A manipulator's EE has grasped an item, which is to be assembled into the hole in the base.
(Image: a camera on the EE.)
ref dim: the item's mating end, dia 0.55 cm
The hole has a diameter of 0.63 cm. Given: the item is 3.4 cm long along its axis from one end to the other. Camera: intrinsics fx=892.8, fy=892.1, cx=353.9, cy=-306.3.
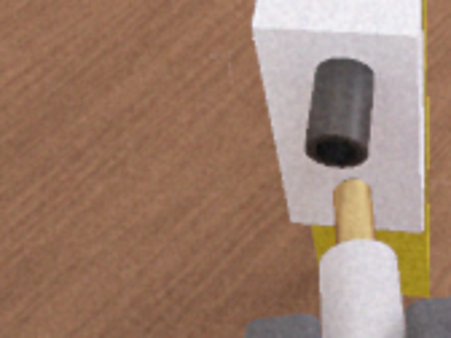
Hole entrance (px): (336, 151)
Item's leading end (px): (351, 187)
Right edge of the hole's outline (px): (357, 154)
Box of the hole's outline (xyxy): [314, 140, 357, 162]
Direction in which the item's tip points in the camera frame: [-0.08, -0.43, 0.90]
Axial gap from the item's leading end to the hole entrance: 3.4 mm
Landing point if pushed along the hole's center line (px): (353, 163)
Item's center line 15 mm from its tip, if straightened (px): (340, 306)

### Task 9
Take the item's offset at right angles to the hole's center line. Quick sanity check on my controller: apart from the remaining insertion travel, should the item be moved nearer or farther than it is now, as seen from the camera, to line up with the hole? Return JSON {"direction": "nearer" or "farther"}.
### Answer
{"direction": "nearer"}

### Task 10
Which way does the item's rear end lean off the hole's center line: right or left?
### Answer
Right

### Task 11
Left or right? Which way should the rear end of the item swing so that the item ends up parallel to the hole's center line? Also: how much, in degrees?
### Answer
Left, 9 deg

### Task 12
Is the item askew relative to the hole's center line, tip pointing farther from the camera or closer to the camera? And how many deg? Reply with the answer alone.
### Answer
Farther, 11 deg

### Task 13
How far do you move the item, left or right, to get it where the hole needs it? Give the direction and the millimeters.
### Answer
2.7 mm left
